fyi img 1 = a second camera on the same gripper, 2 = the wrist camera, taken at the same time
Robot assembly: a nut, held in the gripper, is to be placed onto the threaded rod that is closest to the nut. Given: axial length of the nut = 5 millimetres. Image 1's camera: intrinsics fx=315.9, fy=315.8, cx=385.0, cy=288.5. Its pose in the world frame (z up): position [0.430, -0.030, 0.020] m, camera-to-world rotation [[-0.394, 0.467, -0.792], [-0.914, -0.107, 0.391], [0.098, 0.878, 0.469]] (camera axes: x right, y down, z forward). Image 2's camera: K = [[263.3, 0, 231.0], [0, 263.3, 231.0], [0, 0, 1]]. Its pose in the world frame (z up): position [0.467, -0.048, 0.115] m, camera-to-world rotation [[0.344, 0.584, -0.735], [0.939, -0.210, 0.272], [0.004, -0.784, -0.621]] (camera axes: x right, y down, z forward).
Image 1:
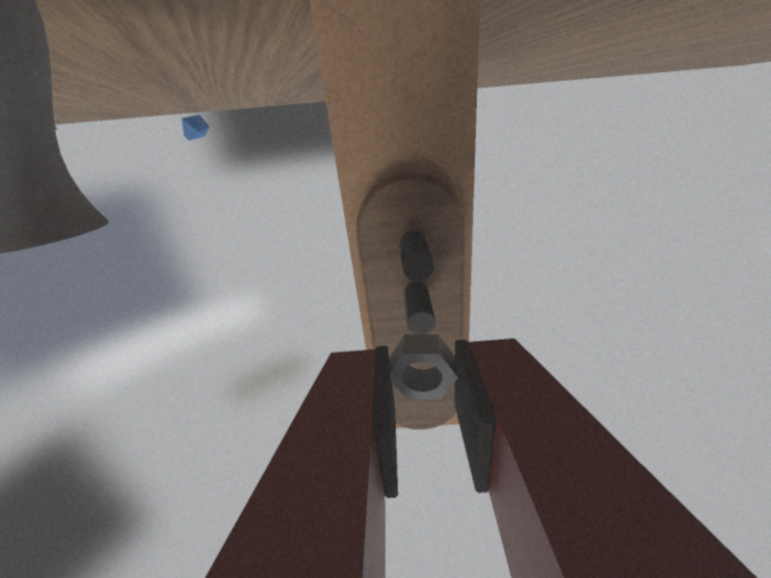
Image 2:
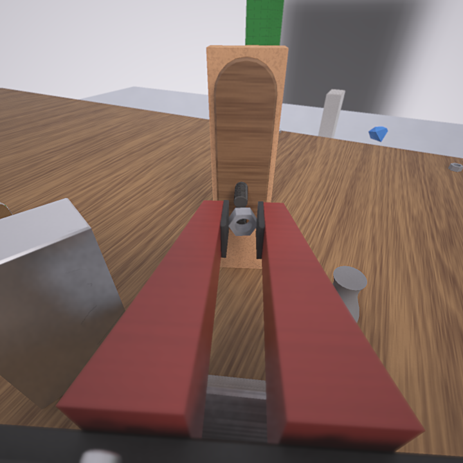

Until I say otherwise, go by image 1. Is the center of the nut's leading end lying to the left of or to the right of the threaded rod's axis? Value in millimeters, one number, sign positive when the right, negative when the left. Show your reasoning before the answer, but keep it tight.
Leading end at [422, 355], threaded rod at [421, 323]
Gap along the axis ≈ 10.3 mm
Pushed straight on, it lands at [416, 321]
Its miss has a component of 4.2 px to the left
Scale that way ≈ 5.03 px/mm
Offset = 4.2 / 5.03 = 0.8 mm
Answer: -0.8
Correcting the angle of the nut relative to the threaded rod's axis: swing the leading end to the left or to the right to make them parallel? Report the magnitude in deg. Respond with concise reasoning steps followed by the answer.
Leading end at [422, 355]
10 mm back along its center line: [421, 402]
If it were straight, that would be at [429, 401]
The difference has a component of 7.8 px to the left
At about 7.0 px/mm, that's 7.8 / 7.0 = 1.1 mm
Its rear end leans asin(1.1 / 10) = 6° that way, so its leading end points to the right
Answer: left, 6 degrees
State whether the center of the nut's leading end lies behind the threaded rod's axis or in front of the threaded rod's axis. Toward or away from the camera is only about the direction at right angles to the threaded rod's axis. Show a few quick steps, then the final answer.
Image 1: leading end at [422, 355], threaded rod at [421, 323]
Image 2: leading end at [242, 217], threaded rod at [240, 202]
Let g be the gap along the axis, d the offset away from image 1's camera, and s the offset to the right in image 1
s ≈ -0.8 mm
In image 1 it looks 5.4 mm out along the axis: 0.57 g + 0.82 d + 0.01 s = 5.4
In image 2 it looks 5.9 mm out along the axis: 0.53 g - 0.84 d + 0.09 s = 5.9
Solving: g = 10.3 mm, d = -0.6 mm
Answer: in front
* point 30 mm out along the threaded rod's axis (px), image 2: [238, 251]
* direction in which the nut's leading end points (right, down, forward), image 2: [-0.05, -0.60, 0.80]
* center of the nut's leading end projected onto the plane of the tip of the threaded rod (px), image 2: [242, 203]
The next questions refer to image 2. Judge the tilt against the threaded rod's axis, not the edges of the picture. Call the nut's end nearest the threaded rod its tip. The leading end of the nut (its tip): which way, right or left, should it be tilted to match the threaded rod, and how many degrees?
Right, 6°
